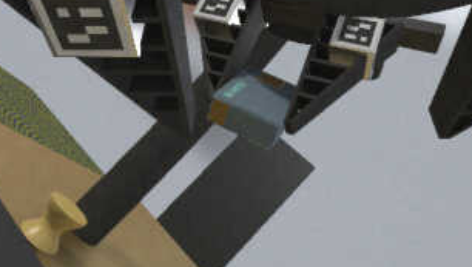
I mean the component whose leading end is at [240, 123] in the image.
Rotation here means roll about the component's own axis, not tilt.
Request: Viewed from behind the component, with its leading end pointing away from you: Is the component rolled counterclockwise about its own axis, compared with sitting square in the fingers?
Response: Yes

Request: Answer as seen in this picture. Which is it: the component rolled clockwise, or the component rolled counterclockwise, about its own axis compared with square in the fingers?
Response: Clockwise

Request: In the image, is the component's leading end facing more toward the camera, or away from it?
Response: Toward
